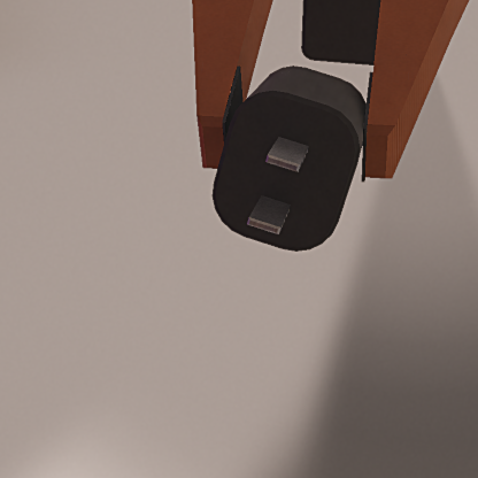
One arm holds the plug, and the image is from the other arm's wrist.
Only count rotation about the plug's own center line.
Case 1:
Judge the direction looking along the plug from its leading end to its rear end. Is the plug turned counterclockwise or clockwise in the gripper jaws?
Clockwise

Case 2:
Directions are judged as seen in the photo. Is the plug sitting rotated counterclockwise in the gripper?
No

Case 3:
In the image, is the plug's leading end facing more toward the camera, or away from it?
Toward
